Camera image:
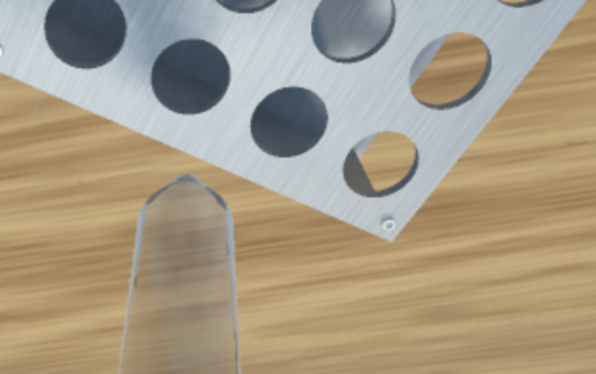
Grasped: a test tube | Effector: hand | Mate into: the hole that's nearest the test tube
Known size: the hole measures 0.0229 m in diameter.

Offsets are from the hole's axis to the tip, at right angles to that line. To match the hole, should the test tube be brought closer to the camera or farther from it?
Closer
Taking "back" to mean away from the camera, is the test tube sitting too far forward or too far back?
too far back
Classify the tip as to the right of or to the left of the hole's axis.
left
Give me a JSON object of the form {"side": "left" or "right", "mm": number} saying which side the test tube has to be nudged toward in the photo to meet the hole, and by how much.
{"side": "right", "mm": 5}
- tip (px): (186, 183)
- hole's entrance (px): (190, 77)
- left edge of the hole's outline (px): (151, 84)
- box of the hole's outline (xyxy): [150, 38, 230, 114]
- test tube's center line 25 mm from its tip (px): (184, 241)
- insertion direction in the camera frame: [0.01, -0.59, 0.81]
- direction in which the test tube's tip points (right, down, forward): [0.09, -0.59, 0.81]
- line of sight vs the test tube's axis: 29.1°
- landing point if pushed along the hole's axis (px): (175, 89)
